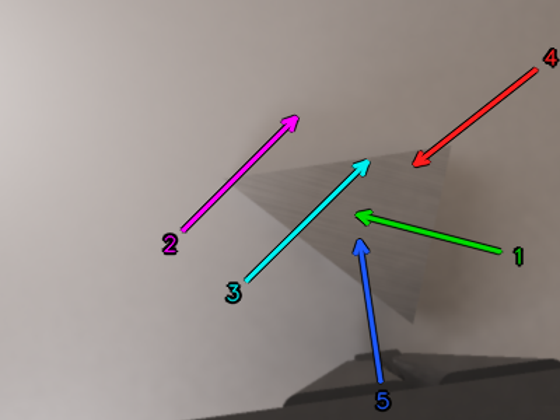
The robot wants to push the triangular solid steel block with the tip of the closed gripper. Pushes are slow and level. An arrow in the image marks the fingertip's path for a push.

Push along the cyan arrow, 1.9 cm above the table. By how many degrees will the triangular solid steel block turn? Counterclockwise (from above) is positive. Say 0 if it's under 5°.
-58
